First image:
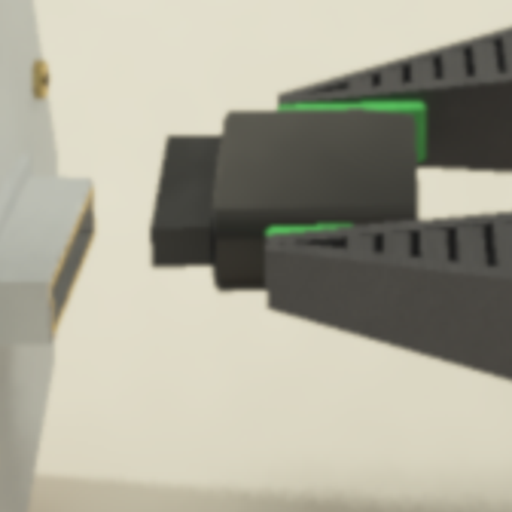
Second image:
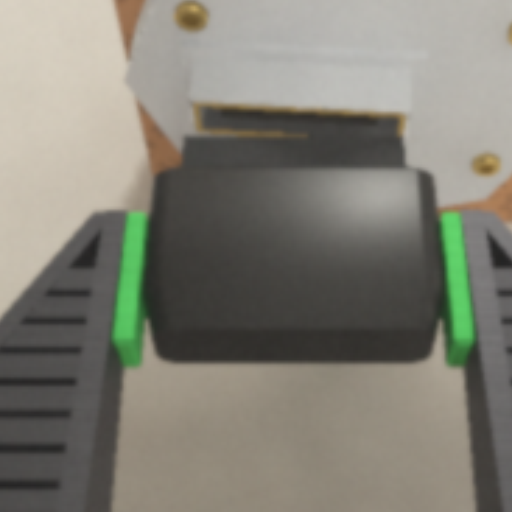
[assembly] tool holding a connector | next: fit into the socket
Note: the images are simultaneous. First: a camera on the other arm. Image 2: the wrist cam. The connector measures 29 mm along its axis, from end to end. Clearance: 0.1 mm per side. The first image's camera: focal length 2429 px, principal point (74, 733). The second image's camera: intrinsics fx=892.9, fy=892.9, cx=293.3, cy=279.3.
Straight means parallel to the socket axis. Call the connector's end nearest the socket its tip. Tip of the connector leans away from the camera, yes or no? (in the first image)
No
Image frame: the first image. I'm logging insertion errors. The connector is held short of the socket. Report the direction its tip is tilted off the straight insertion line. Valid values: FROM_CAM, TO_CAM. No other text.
TO_CAM
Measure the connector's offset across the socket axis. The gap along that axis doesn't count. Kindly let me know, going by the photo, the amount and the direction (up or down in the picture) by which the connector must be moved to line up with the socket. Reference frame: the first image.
Down, 6.7 mm
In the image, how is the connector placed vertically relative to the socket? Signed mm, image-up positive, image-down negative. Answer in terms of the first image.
+6.7 mm
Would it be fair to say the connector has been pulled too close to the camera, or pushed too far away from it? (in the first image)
pulled
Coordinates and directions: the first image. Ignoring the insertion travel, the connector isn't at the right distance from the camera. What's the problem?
It's too close to the camera.
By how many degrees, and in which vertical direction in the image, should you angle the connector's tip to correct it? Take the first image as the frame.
2° up
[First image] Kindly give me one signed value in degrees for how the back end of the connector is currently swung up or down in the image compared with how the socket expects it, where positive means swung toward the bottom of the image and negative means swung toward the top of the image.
-2°
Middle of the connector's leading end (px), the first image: (158, 199)
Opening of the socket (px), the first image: (73, 258)
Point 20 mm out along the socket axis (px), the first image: (246, 261)
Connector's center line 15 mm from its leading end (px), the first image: (292, 196)
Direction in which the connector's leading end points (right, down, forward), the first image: [-0.99, -0.01, 0.11]
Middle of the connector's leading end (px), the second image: (293, 145)
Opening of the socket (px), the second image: (299, 123)
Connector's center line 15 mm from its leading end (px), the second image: (293, 243)
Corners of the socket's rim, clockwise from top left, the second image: (198, 106), (400, 116), (397, 139), (201, 128)
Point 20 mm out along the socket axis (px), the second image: (288, 241)
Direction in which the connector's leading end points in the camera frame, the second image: [0.00, -0.86, 0.52]
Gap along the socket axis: 10.1 mm
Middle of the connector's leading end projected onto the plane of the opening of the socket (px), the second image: (299, 86)
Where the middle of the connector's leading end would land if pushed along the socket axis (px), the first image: (70, 198)
